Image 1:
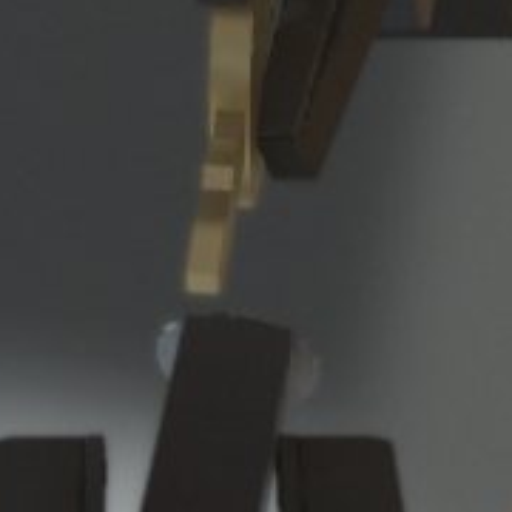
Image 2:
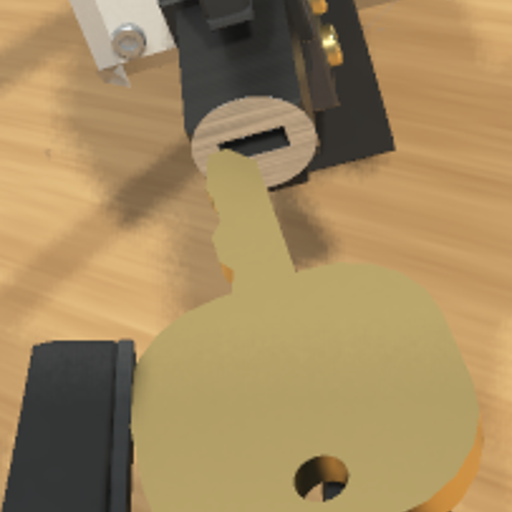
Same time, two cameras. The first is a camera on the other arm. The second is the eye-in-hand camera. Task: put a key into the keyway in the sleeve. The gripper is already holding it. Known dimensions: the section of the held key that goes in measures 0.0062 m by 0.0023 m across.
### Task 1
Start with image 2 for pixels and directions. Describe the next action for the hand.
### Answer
Swing the key's back end 8° left and 4° farther from the camera, pivoting on its leading end. Turn it 3° counterclockwise, as seen from its back end. Shift the key 3 mm right and 3 mm farther from the camera. Then guide it straight in.

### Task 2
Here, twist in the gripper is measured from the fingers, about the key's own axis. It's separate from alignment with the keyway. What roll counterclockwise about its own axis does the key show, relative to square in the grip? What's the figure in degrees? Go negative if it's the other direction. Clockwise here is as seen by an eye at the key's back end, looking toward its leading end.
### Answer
15
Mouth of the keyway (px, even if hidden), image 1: (237, 364)
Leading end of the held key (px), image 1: (202, 283)
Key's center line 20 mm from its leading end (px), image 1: (232, 125)
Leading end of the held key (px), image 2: (220, 161)
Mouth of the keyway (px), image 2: (254, 144)
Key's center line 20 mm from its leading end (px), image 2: (267, 309)
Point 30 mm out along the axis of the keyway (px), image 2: (286, 392)
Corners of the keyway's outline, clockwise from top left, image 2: (216, 143), (283, 125), (291, 145), (225, 163)
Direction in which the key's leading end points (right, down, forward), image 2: [-0.20, -0.71, 0.67]
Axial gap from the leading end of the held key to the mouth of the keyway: 5 mm
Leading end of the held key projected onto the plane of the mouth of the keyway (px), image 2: (216, 126)
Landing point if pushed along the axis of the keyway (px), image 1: (190, 335)

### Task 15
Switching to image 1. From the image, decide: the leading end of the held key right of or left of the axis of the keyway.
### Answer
Left

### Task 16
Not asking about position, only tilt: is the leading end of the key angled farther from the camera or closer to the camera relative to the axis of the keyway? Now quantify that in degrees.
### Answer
9° closer

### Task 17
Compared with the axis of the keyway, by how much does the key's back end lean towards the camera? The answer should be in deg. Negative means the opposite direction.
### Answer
-9

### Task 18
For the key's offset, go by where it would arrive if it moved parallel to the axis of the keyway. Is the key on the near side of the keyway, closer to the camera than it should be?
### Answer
Yes

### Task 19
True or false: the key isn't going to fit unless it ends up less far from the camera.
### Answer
False
